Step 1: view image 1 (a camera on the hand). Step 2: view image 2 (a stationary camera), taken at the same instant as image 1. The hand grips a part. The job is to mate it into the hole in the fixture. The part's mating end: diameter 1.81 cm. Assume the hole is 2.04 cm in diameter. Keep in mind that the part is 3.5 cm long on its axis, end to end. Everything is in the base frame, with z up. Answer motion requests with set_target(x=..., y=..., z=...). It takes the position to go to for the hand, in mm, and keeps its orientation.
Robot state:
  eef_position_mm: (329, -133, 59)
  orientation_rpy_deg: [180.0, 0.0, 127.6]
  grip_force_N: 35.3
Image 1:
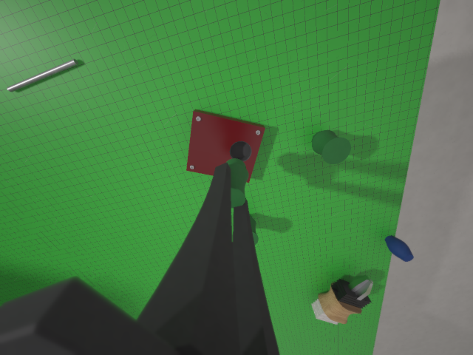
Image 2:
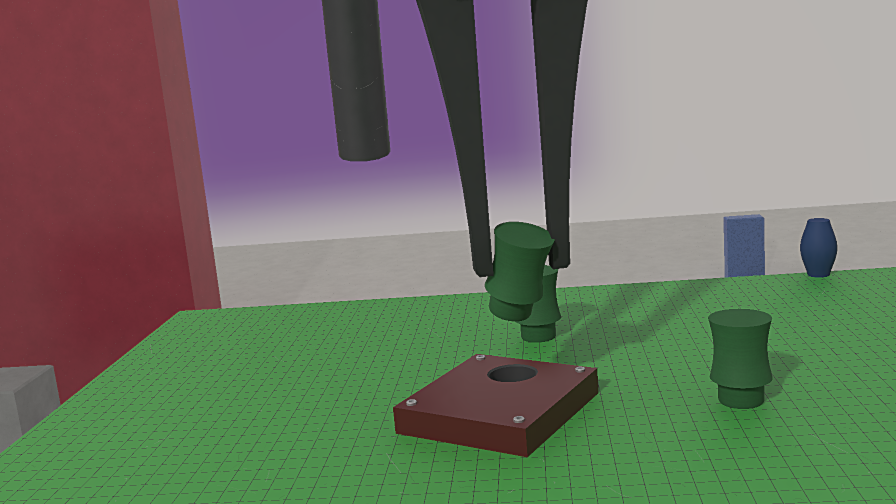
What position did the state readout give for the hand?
(329, -133, 59)

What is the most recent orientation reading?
[180.0, 0.0, 127.6]
